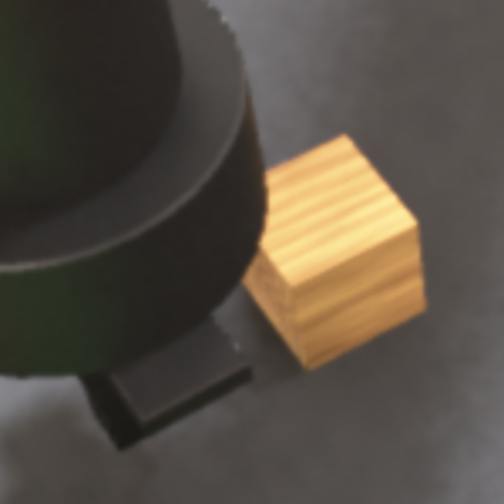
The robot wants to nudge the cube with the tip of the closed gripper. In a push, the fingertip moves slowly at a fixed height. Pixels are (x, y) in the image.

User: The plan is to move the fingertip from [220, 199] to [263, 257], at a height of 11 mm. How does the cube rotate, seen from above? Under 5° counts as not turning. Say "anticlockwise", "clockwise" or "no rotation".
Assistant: anticlockwise
